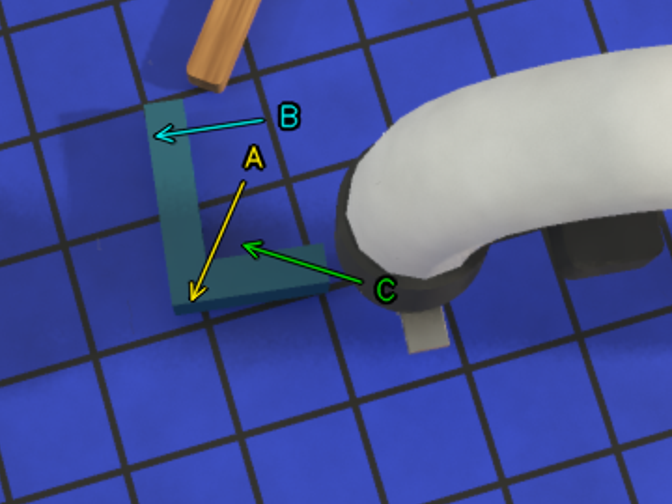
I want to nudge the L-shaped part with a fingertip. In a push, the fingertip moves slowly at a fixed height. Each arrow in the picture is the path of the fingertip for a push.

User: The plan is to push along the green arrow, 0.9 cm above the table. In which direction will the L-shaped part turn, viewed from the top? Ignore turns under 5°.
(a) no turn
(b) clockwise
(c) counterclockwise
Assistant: a
